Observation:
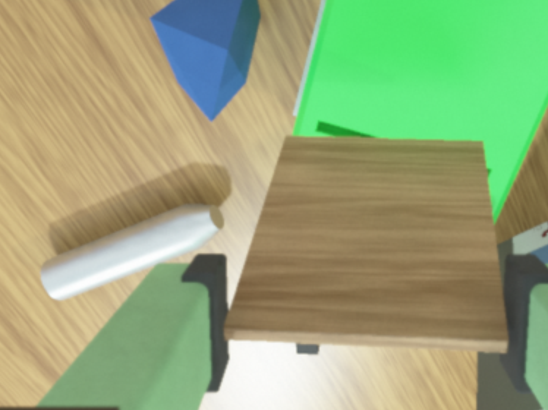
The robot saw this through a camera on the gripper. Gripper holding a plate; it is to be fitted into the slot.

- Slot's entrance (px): (403, 150)
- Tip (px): (383, 142)
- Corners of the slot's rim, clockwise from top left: (318, 120), (491, 169), (487, 179), (315, 131)
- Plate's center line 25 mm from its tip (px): (379, 189)
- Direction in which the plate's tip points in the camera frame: [0.09, -0.56, 0.83]
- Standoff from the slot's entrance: 20.8 mm
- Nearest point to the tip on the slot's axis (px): (400, 190)
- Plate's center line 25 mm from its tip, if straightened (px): (376, 196)
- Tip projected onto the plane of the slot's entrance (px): (388, 104)

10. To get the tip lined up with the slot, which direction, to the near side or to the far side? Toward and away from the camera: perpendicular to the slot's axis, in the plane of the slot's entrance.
Far side

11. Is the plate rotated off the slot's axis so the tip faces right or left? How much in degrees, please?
0.8° left

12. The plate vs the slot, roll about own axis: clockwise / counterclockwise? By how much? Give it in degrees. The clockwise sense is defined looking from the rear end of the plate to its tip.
15.4° counterclockwise

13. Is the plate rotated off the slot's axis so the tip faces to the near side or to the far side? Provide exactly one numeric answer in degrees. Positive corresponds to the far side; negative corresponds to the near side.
4.4
